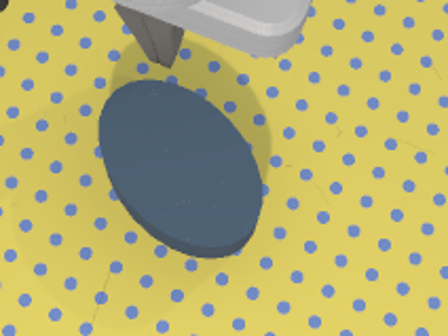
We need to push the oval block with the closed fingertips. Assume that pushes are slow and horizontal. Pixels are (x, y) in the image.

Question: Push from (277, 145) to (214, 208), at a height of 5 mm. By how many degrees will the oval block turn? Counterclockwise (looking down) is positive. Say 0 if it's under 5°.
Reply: -35
